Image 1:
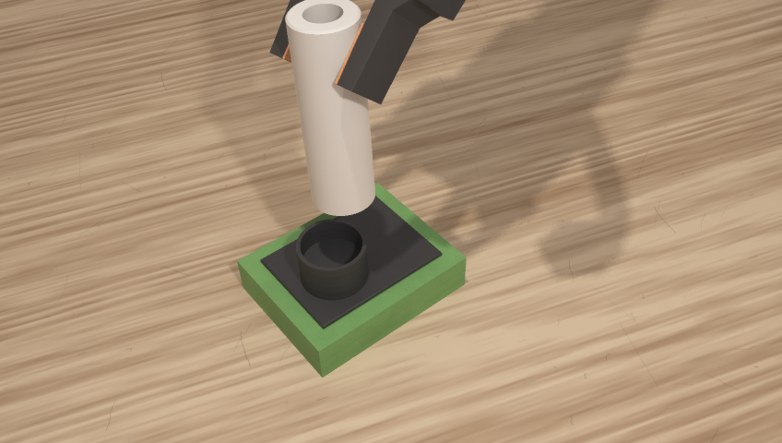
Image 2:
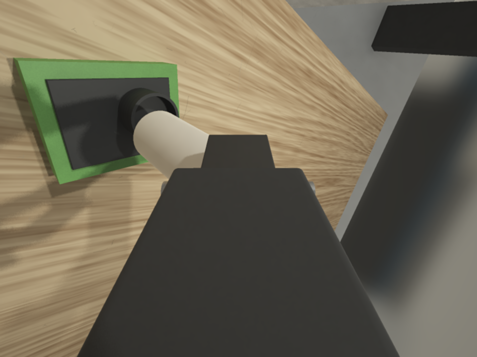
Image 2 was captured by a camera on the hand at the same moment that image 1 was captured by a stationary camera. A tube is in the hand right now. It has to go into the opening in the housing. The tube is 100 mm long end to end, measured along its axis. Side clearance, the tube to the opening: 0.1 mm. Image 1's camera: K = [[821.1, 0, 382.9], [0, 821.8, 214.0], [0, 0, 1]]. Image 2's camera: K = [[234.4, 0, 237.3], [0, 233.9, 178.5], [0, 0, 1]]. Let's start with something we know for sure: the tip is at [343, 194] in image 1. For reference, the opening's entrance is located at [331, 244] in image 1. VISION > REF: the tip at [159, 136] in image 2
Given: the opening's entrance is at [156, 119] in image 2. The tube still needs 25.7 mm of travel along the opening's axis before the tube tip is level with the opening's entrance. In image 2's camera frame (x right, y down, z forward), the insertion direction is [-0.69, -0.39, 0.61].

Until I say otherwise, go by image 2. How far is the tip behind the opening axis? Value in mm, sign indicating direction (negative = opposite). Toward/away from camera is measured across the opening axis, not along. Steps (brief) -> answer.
Image 2: tip at [159, 136], opening at [156, 119]
Image 1: tip at [343, 194], opening at [331, 244]
Let g be the gap along the axis, d the offset away from image 2's camera, and s the offset downward in image 2
s ≈ 9.3 mm
In image 2 it looks 5.2 mm out along the axis: 0.5 g + 0.87 d - 0.04 s = 5.2
In image 1 it looks 24.1 mm out along the axis: 0.69 g + 0.04 d + 0.73 s = 24.1
Solving: g = 25.6 mm, d = -8.3 mm
Final answer: -8.3
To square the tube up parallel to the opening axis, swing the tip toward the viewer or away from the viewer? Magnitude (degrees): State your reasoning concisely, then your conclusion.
Tip at [159, 136]
30 mm back along its center line: [185, 154]
If it were straight, that would be at [185, 151]
The difference has a component of 1.1 px away from the viewer
At about 1.45 px/mm, that's 1.1 / 1.45 = 0.8 mm
Its rear end leans asin(0.8 / 30) = 2° that way, so its tip points toward the viewer
Final answer: 2° away
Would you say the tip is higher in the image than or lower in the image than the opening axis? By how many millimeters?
9.3 mm lower
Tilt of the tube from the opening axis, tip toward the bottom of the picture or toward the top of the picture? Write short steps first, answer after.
Tip at [159, 136]
30 mm back along its center line: [185, 154]
If it were straight, that would be at [185, 151]
The difference has a component of 3.2 px toward the bottom of the picture
At about 1.79 px/mm, that's 3.2 / 1.79 = 1.8 mm
Its rear end leans asin(1.8 / 30) = 3° that way, so its tip points toward the top of the picture
Final answer: up
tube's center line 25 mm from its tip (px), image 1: [339, 155]
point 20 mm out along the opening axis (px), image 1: [328, 216]
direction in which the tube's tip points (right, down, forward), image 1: [0.06, 0.75, 0.66]
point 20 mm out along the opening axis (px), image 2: [171, 126]
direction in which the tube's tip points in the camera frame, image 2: [-0.68, -0.45, 0.58]
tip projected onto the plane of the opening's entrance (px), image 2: [141, 126]
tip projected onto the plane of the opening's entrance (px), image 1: [346, 230]
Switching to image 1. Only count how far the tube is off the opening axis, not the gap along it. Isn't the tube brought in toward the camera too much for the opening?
No
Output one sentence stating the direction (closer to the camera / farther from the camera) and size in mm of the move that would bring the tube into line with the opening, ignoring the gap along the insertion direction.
Move it 9.0 mm closer to the camera.
